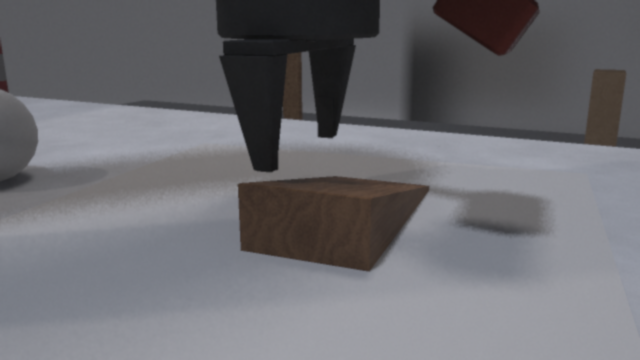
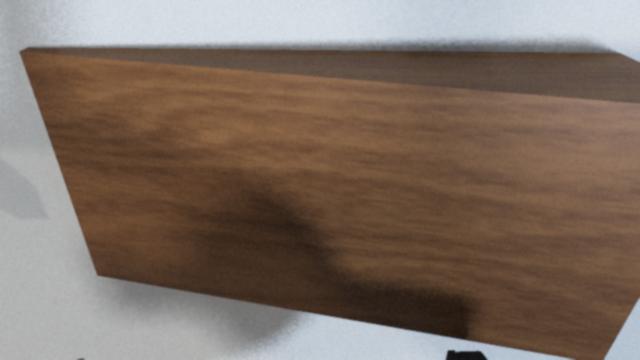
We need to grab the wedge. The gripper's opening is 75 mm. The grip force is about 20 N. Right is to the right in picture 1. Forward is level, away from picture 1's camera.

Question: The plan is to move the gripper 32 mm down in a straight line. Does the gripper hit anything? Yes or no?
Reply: Yes
